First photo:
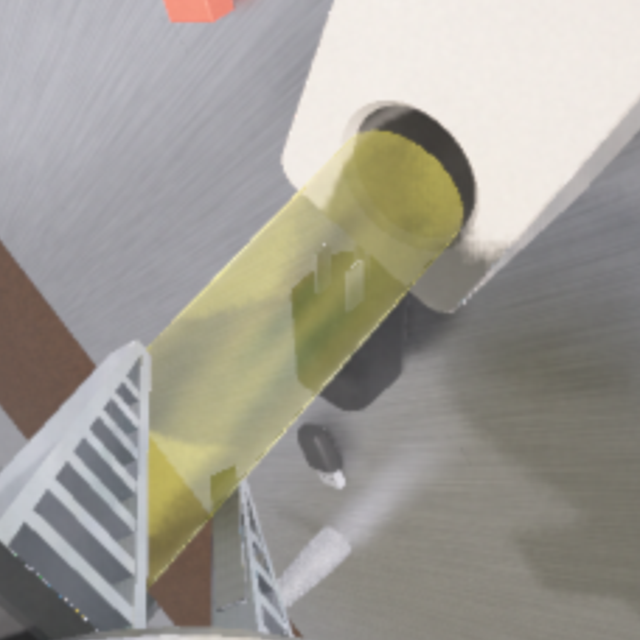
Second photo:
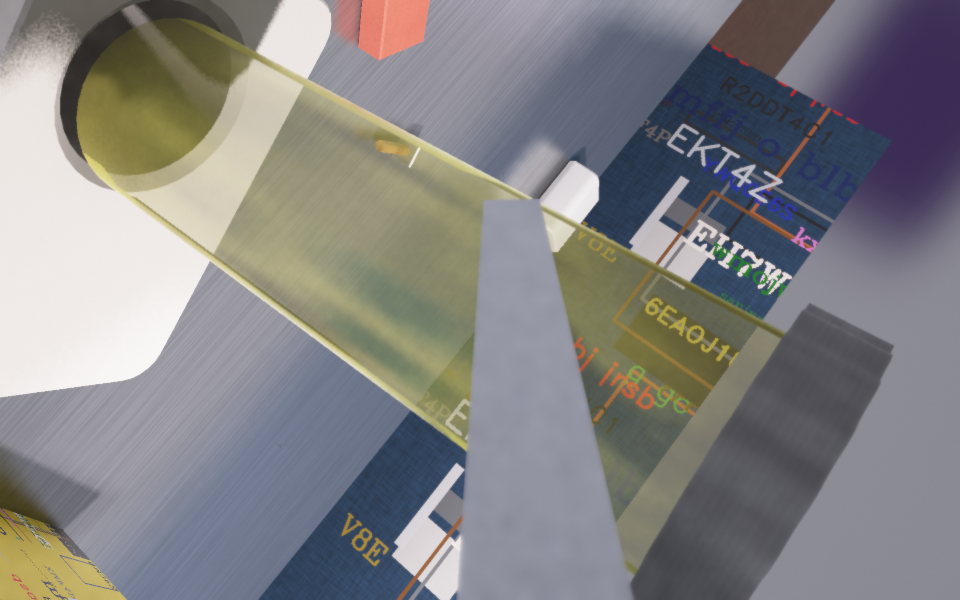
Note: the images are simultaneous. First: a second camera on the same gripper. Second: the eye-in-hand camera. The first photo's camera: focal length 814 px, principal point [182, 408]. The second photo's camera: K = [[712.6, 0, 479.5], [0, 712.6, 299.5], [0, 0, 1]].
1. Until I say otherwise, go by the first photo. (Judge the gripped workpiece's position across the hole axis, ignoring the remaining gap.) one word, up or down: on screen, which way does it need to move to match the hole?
up
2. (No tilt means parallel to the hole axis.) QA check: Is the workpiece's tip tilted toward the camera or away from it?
The tip is tilted 4° toward the camera.
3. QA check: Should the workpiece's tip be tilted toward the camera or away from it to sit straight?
The tip should be tilted 4° away from the camera.
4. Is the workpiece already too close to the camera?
Yes
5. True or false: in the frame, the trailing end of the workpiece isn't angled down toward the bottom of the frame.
False
